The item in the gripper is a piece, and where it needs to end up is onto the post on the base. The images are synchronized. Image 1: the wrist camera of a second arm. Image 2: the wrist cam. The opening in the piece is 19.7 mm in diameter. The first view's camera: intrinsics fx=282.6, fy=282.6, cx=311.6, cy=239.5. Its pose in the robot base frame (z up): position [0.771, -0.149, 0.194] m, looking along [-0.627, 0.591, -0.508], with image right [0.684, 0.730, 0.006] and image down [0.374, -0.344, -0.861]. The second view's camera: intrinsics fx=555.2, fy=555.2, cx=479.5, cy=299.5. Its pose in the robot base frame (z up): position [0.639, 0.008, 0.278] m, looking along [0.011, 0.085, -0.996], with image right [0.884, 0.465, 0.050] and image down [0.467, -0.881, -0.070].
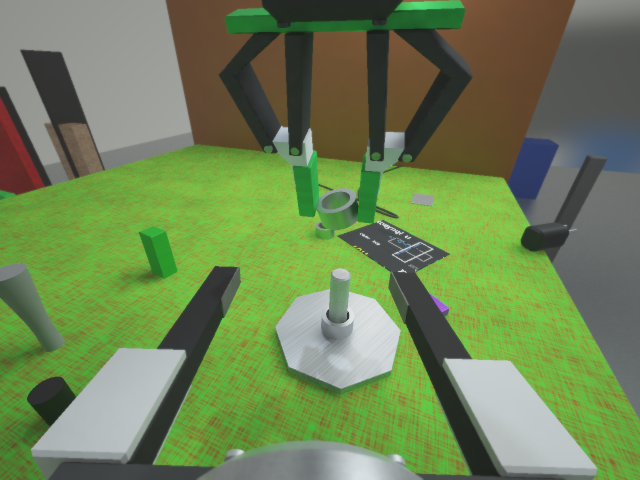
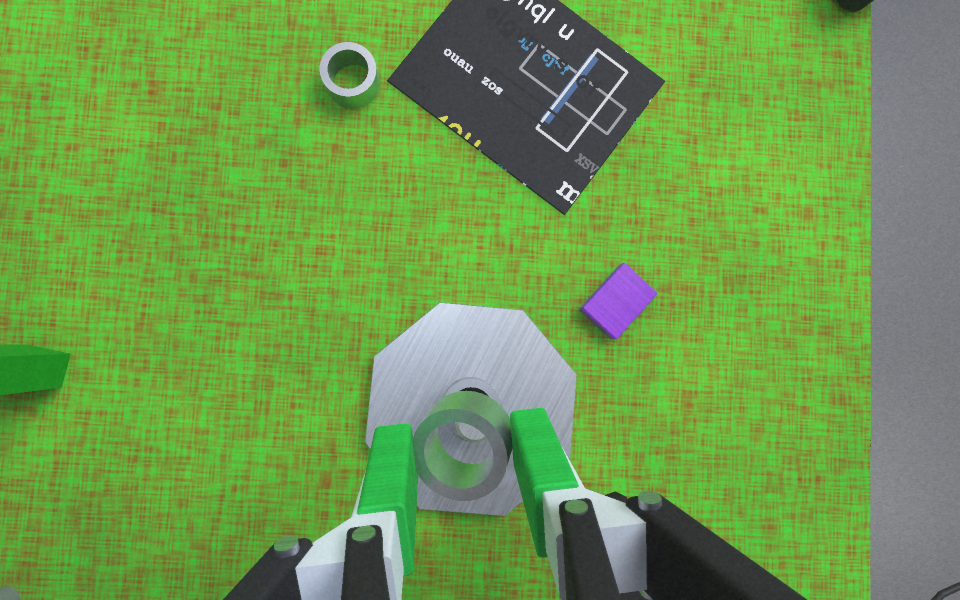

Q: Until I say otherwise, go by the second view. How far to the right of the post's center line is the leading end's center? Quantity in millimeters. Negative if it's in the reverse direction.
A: -3.6
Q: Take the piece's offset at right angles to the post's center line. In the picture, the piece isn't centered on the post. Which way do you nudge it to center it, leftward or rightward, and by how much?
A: Rightward, 3.6 mm
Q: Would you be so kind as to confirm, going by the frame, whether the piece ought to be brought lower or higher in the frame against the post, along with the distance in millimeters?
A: Lower, 3.5 mm
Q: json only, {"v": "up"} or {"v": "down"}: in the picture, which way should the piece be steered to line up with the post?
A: {"v": "down"}
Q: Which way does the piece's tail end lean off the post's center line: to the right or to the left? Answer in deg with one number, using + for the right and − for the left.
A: -14
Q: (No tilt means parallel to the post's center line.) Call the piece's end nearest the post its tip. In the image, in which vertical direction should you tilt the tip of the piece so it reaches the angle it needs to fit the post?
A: Down
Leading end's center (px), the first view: (340, 217)
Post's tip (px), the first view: (340, 273)
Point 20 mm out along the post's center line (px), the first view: (342, 251)
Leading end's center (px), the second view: (469, 433)
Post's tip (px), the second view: (475, 422)
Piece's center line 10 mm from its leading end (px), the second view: (462, 448)
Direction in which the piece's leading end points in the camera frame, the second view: [0.19, -0.19, 0.96]
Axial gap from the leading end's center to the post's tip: 44.8 mm
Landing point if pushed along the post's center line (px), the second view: (465, 413)
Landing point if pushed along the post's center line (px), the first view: (337, 270)
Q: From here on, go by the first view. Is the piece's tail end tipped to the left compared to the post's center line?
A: Yes
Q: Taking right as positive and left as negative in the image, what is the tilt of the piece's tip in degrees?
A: 16°
